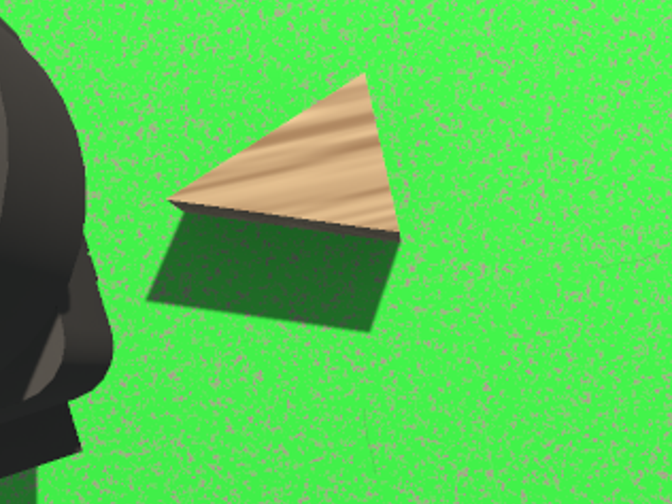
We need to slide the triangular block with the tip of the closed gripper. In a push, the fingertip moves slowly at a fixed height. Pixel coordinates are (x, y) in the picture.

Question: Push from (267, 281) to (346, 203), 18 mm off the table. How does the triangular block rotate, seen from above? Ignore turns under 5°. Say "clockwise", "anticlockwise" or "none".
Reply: anticlockwise
